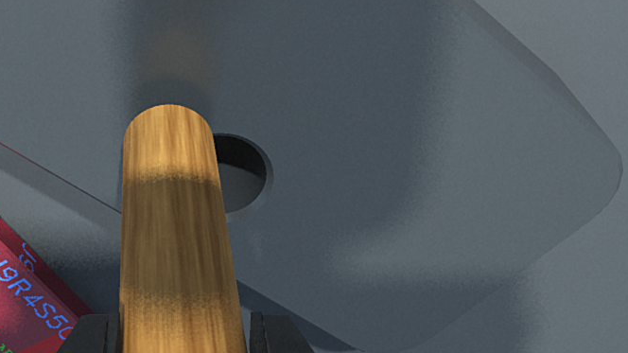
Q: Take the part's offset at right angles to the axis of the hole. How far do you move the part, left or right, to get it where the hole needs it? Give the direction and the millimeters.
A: 8.1 mm right

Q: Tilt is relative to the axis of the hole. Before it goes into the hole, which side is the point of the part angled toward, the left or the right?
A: It's angled toward the left.

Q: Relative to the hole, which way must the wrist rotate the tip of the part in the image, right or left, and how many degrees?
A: Right, 3 degrees

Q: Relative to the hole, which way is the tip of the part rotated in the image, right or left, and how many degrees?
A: Left, 3 degrees

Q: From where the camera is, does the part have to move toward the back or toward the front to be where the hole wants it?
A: back

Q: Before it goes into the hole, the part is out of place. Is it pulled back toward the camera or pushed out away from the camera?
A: Pulled back

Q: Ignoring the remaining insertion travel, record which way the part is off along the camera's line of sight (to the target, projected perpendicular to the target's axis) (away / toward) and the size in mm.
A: Toward, 9.8 mm
